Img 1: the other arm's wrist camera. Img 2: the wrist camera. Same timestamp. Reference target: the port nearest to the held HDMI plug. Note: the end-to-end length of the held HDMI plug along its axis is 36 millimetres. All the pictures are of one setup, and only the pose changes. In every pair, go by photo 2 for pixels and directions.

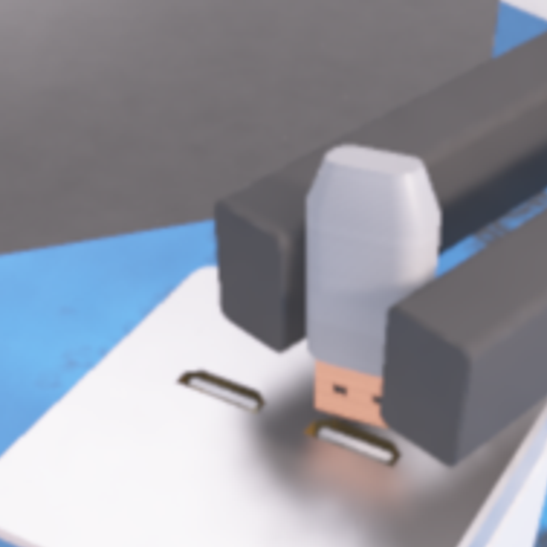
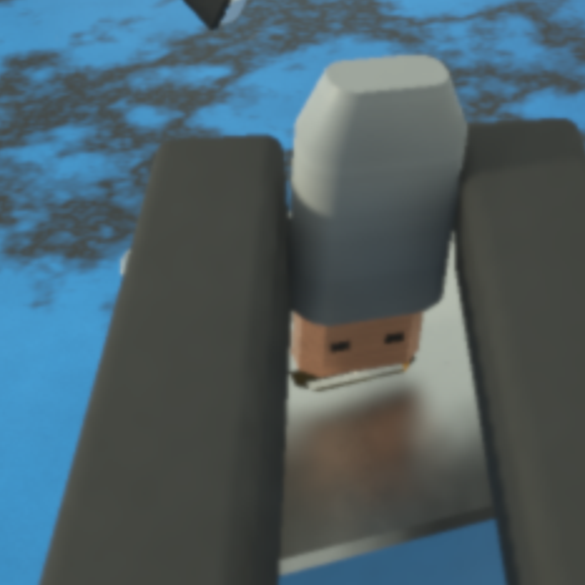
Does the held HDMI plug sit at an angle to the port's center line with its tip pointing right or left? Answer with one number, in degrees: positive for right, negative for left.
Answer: -7

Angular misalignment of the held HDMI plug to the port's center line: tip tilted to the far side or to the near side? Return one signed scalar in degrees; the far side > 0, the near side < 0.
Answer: 6

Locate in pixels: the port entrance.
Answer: (355, 369)

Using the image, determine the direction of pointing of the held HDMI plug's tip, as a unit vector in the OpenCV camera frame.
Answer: [-0.07, 0.86, 0.51]

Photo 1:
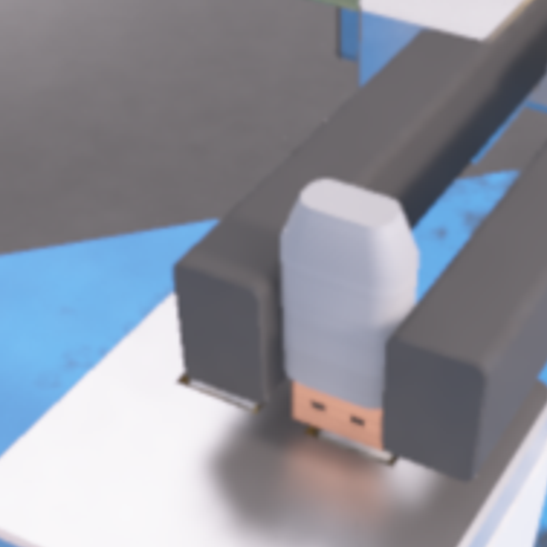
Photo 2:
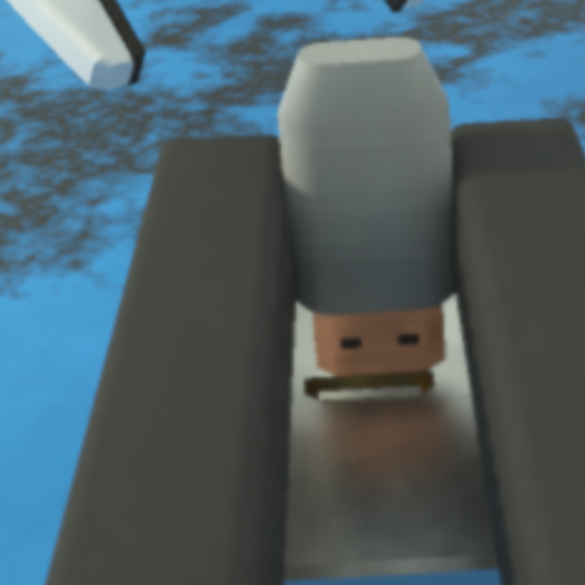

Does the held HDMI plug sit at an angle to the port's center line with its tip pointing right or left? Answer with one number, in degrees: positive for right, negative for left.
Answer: 0

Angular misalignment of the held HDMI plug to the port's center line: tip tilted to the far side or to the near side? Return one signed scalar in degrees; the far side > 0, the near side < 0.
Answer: -2

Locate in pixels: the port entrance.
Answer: (369, 387)

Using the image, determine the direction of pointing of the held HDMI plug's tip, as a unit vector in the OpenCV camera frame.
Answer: [0.07, 0.92, 0.39]

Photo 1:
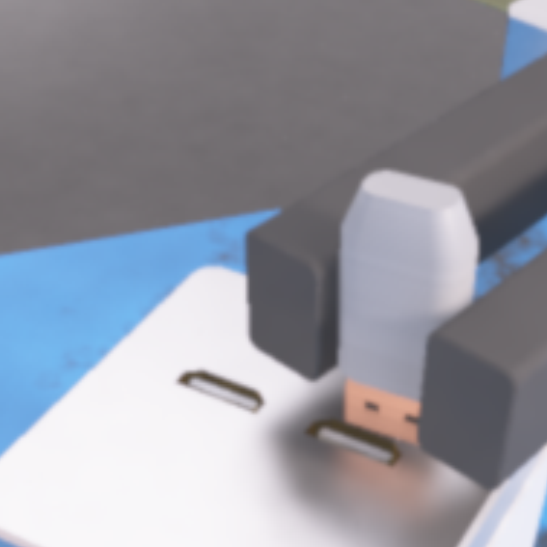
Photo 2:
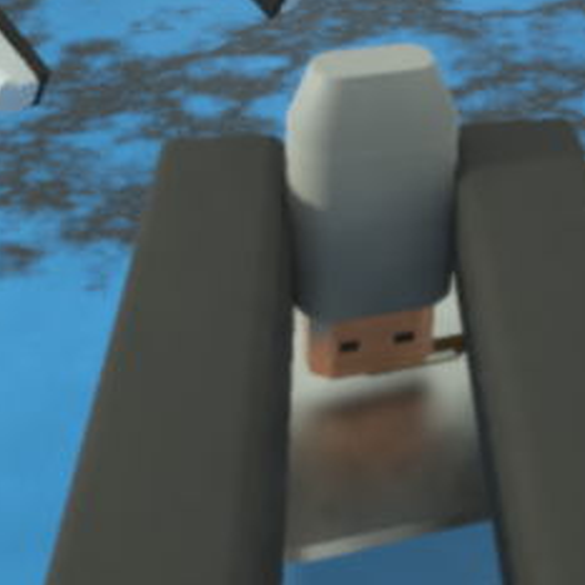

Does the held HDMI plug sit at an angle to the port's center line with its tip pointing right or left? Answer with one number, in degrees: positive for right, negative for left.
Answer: -3

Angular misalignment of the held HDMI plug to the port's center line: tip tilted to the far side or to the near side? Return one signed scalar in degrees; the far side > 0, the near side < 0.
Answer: 2

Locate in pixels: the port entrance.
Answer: (408, 356)

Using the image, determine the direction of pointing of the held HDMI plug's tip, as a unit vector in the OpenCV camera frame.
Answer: [0.00, 0.89, 0.45]

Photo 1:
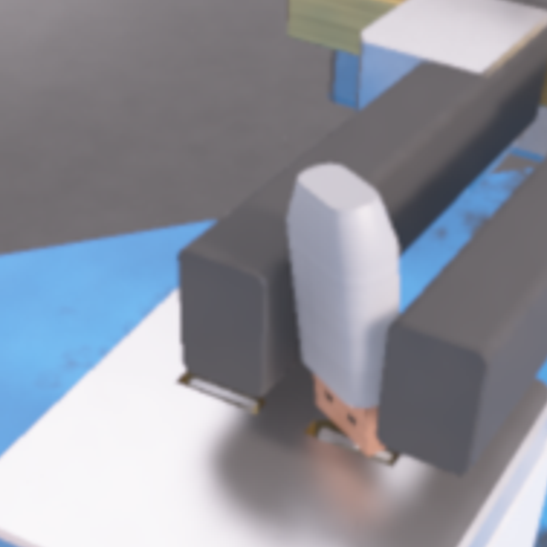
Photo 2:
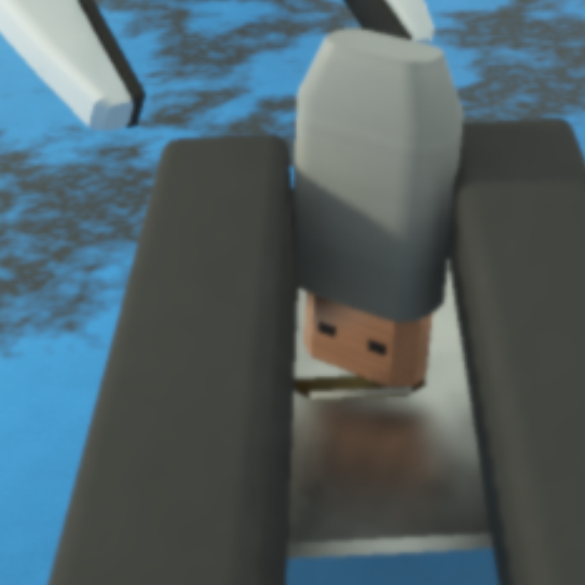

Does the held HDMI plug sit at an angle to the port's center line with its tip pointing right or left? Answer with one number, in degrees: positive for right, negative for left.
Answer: -7

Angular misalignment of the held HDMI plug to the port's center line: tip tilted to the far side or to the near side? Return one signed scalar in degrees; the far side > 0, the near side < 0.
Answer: 1

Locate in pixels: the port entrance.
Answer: (360, 386)

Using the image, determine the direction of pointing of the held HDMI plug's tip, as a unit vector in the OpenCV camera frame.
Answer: [-0.06, 0.94, 0.35]

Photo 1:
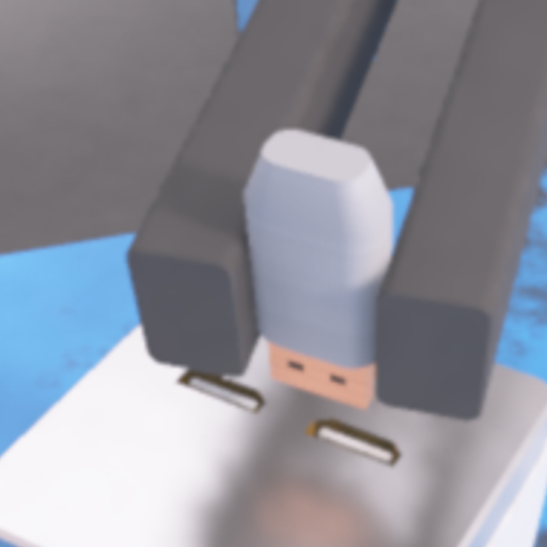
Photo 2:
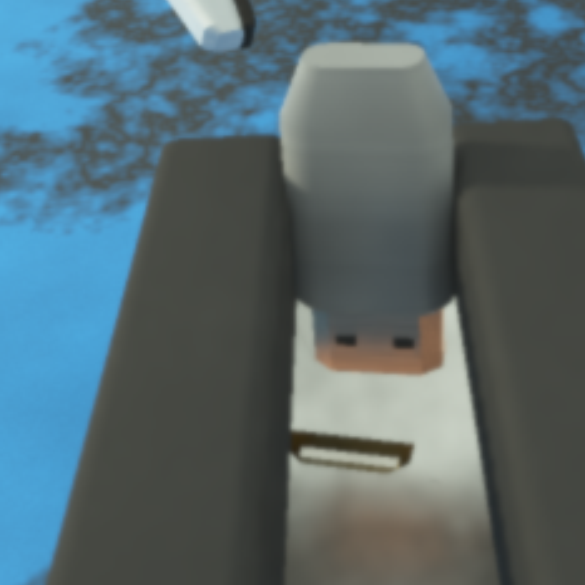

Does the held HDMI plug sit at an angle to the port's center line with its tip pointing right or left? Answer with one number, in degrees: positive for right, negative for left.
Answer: -1

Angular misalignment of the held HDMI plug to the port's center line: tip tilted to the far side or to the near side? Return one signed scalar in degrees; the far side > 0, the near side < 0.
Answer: -7

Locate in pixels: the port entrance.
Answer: (348, 452)

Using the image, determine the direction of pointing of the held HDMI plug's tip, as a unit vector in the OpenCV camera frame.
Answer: [0.06, 0.91, 0.42]

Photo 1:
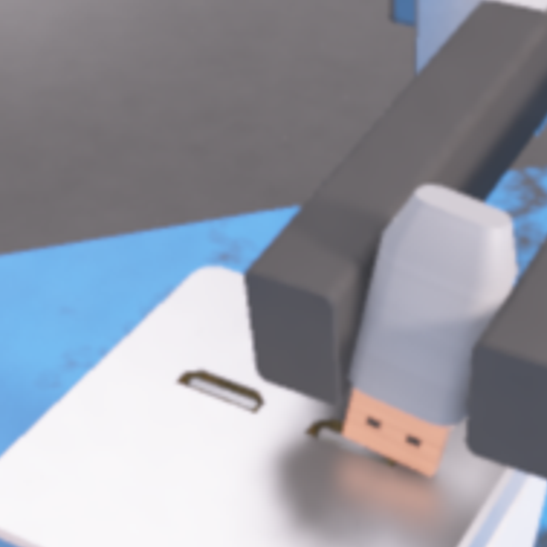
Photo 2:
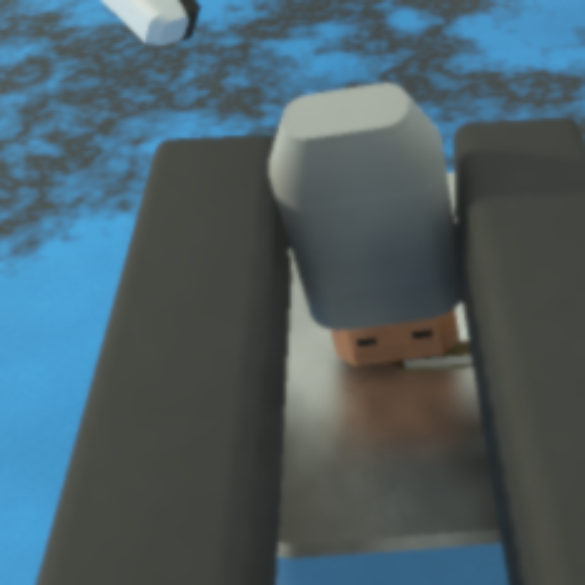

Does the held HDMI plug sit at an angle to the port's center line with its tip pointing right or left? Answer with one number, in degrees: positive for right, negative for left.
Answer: 5

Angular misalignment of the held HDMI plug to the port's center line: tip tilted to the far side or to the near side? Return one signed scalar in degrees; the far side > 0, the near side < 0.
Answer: 13

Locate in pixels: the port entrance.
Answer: (453, 355)

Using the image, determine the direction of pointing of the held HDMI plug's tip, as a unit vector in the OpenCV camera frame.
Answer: [0.17, 0.73, 0.66]
